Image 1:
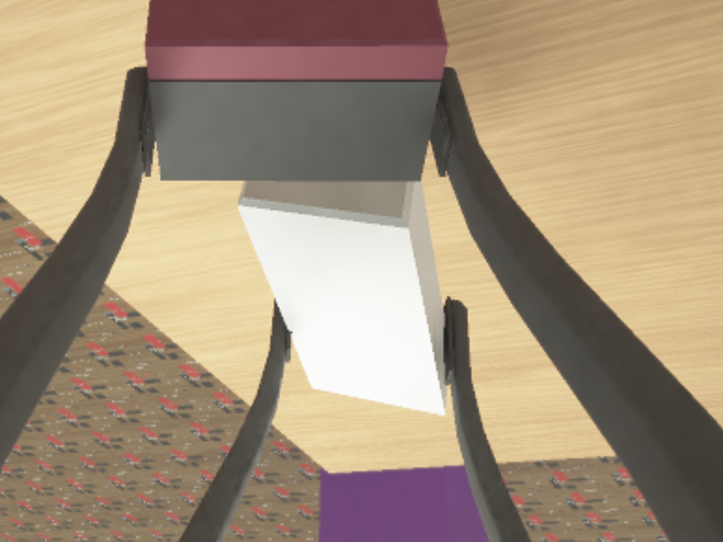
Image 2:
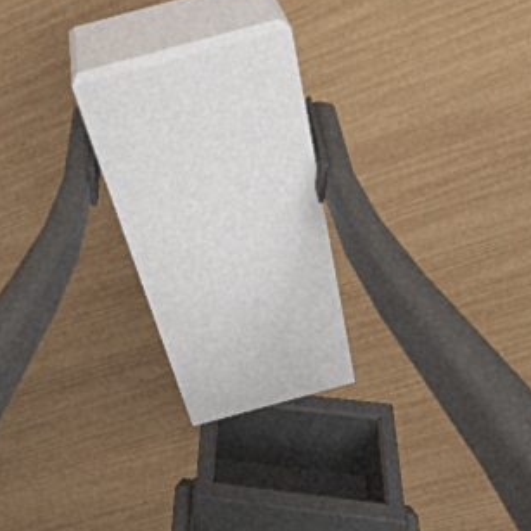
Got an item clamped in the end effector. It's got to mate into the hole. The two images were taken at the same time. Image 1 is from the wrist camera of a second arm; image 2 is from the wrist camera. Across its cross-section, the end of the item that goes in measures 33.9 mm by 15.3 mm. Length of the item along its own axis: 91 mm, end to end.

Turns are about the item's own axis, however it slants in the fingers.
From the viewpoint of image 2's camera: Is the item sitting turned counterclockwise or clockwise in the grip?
counterclockwise
